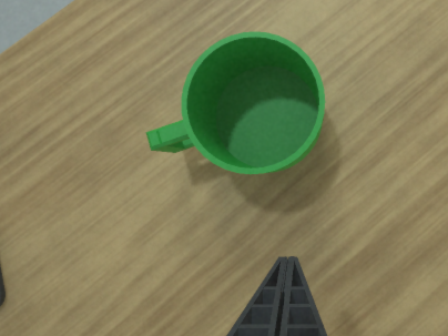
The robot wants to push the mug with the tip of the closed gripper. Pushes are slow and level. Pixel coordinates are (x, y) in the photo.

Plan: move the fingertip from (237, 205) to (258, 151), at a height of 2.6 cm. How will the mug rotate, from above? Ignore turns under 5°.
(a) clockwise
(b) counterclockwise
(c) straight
b
